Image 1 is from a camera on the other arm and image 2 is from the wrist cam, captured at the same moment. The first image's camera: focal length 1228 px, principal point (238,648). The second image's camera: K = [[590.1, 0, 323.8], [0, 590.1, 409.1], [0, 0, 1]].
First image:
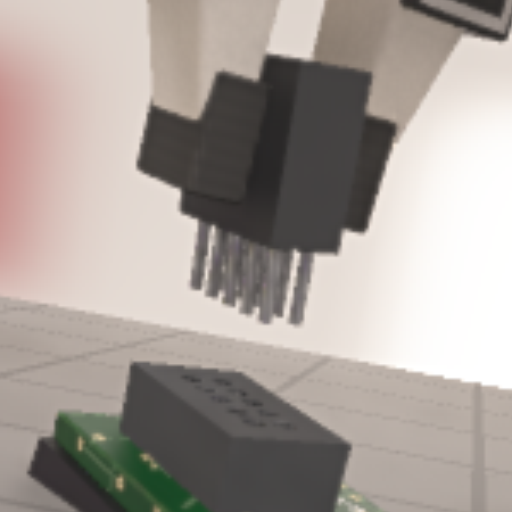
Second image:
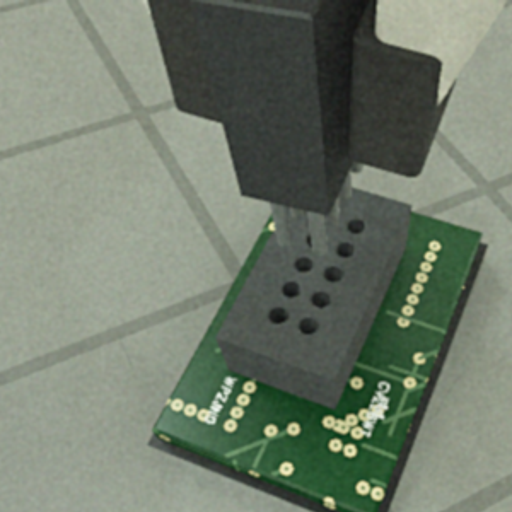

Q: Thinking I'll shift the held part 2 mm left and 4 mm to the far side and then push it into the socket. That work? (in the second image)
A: No. That move goes the wrong way. Tilt the held part's rear end 2° right and 2° to the near side, pivoting on its leading end. Turn it 3° clockwise, as seen from its rear end. Move the held part 2 mm left and 4 mm to the near side. Then slide it straight in.
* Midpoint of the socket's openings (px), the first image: (236,400)
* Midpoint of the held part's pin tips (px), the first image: (243,305)
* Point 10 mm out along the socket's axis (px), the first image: (251,333)
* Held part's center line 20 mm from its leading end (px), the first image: (267,160)
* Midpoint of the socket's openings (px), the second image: (318,268)
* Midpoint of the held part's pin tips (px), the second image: (327,190)
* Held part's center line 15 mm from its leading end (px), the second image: (319,95)
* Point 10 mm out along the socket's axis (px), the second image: (315,226)
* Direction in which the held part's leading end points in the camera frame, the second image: [0.07, 0.41, 0.91]
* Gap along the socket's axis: 13 mm
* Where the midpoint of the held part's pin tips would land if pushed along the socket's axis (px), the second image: (329,248)
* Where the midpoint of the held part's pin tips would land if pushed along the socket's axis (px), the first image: (225,392)
